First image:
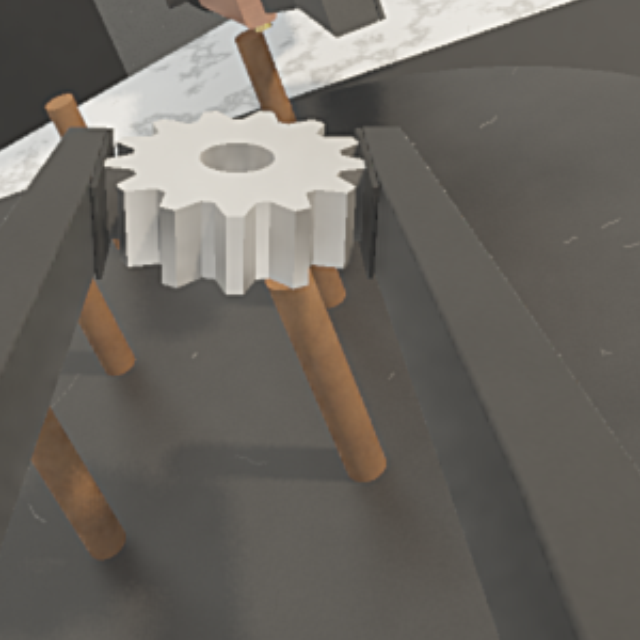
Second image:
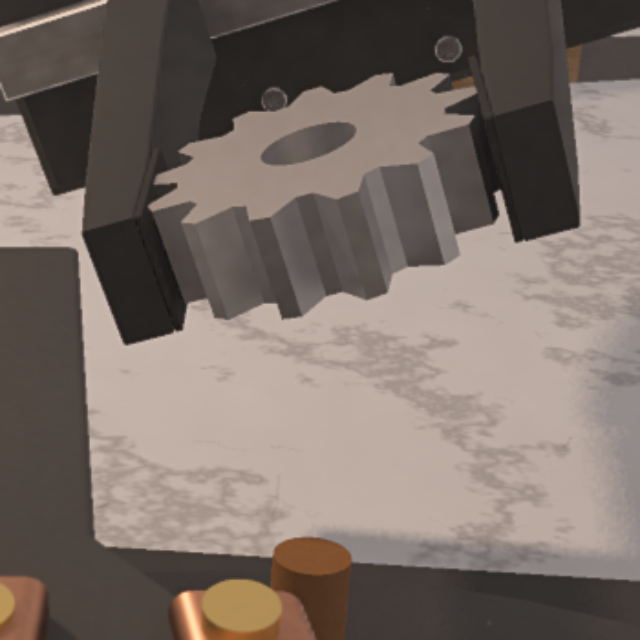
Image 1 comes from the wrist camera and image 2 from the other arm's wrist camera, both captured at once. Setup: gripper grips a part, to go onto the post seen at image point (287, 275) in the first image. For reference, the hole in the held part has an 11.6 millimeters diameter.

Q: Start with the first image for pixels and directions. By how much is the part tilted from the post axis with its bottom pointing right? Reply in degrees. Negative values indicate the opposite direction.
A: -21
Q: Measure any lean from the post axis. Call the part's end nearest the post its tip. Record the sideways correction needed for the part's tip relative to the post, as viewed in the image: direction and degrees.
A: Right, 21°
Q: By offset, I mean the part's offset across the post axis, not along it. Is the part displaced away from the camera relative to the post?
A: No
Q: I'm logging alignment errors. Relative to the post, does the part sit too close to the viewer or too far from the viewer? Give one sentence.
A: It sits too close to the viewer.
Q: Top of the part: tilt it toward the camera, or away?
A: Toward
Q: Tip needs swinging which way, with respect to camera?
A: Away from the camera.
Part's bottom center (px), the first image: [236, 228]
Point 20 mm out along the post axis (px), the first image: [253, 191]
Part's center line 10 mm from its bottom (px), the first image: [236, 170]
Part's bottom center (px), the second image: [336, 236]
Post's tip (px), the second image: [312, 555]
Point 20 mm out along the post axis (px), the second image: [325, 391]
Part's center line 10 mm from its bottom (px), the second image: [313, 160]
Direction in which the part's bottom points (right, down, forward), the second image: [0.32, 0.84, 0.44]
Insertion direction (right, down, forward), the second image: [-0.03, 0.92, 0.40]
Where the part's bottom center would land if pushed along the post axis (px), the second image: [318, 460]
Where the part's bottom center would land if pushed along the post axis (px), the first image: [295, 364]
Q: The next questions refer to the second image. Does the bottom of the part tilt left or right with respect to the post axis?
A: Right
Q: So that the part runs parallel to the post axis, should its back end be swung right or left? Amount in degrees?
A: 20° right
